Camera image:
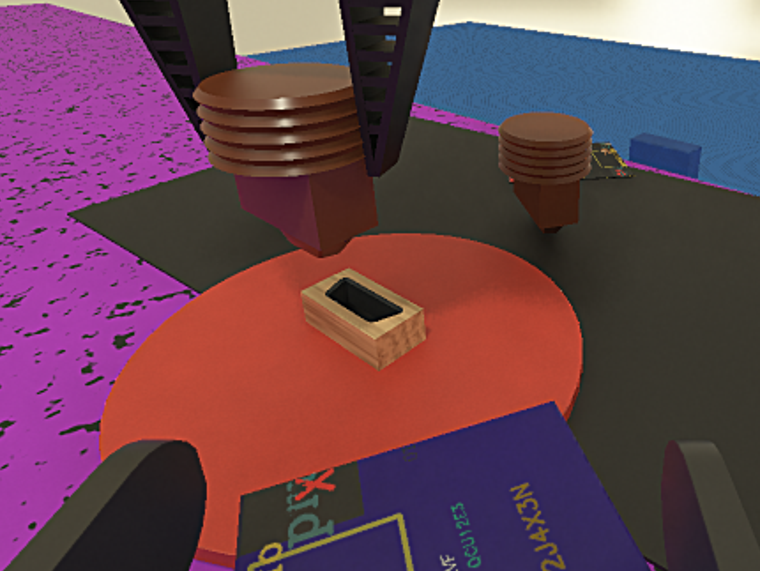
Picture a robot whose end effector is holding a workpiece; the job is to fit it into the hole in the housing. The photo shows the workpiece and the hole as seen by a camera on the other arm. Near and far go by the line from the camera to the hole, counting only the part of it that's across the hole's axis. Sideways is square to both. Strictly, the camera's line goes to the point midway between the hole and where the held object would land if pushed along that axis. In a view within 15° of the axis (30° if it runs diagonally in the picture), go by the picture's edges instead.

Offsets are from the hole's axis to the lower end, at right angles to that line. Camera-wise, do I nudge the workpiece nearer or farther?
farther
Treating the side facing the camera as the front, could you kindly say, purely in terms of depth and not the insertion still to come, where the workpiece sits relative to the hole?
In front of it
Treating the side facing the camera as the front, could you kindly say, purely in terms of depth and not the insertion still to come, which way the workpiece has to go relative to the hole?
Toward the back
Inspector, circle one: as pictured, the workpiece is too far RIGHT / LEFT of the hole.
Left
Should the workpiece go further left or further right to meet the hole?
right
